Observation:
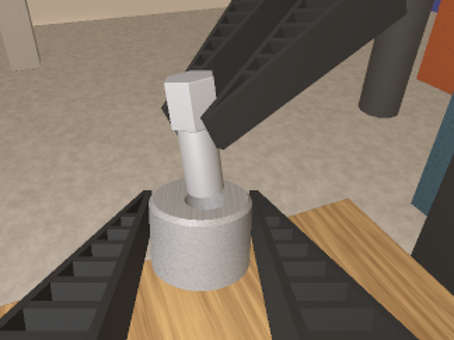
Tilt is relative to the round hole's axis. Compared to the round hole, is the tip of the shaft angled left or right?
Right.
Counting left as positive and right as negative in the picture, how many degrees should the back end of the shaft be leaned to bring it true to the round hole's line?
-8°
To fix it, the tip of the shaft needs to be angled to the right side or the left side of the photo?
It needs to be angled to the left side.
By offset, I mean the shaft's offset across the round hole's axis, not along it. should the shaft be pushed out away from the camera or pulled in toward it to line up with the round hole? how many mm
pulled in toward the camera, 4.2 mm
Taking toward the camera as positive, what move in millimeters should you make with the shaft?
4.2 mm
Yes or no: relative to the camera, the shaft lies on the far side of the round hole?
Yes
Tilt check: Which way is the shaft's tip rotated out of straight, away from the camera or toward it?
The tip is rotated 5° away from the camera.
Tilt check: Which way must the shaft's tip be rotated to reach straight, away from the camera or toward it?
The tip must be rotated 5° toward the camera.
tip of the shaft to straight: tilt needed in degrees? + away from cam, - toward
-5°
